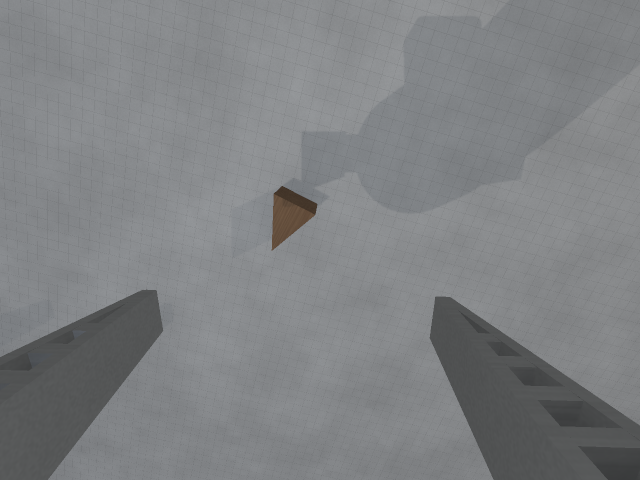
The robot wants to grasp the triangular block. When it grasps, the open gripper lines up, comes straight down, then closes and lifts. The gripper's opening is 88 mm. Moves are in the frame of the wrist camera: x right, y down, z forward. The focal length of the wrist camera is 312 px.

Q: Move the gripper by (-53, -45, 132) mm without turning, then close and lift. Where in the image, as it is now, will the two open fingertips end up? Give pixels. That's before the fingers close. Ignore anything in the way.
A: (179, 211) and (297, 213)

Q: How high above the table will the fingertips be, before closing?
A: 17 mm

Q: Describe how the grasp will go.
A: A finger hits the triangular block on the way in.

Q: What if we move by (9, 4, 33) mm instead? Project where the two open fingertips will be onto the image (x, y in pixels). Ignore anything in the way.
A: (220, 302) and (426, 307)

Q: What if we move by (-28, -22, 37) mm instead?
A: (139, 243) and (338, 247)

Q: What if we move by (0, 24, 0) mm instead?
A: (158, 383) and (431, 392)

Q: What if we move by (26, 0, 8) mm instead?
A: (246, 305) and (499, 311)
